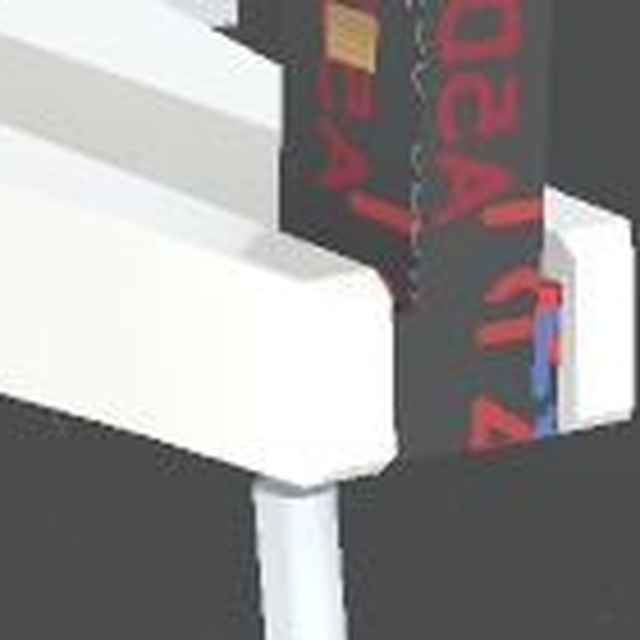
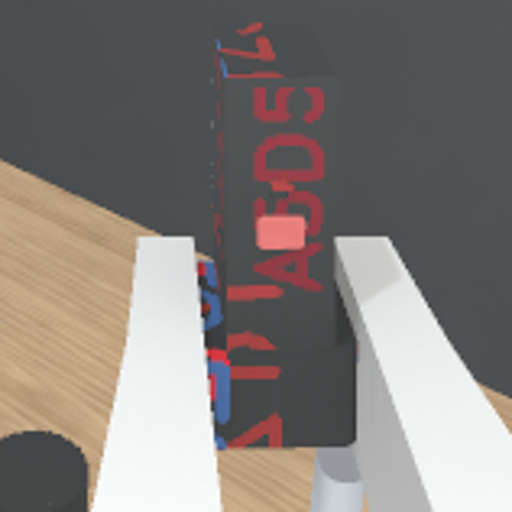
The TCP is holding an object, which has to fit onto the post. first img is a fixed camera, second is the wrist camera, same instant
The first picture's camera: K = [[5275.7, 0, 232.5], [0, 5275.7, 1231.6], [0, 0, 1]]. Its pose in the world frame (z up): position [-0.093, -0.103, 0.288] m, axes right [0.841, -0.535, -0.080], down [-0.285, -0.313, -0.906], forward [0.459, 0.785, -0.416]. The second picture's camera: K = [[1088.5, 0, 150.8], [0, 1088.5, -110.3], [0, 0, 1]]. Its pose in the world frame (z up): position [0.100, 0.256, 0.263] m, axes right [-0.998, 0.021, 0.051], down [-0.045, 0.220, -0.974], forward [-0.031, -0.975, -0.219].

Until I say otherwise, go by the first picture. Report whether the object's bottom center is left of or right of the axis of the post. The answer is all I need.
Right
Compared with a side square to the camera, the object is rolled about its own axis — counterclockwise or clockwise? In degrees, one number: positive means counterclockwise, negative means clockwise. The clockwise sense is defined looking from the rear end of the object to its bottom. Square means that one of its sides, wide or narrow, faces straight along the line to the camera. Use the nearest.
34
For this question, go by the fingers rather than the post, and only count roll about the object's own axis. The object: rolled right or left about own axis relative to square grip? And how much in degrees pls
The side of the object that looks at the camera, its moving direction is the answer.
0 degrees
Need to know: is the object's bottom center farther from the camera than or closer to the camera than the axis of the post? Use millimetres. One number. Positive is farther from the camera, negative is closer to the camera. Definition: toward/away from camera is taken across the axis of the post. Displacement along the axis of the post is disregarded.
0.3
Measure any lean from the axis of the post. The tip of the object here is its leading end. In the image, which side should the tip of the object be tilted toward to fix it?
Right
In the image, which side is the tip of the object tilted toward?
Left
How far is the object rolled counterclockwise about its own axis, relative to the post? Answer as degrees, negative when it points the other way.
0
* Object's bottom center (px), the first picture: (404, 420)
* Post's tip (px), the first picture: (293, 485)
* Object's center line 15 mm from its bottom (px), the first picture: (410, 185)
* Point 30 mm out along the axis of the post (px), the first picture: (256, 9)
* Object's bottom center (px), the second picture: (269, 395)
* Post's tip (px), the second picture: (340, 458)
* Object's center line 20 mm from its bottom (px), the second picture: (269, 192)
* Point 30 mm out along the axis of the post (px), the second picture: (372, 153)
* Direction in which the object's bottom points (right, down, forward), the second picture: [0.02, 0.99, 0.16]
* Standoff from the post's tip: 3.5 mm
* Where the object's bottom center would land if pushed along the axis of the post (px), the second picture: (266, 428)
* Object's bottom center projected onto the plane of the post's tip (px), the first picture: (408, 474)
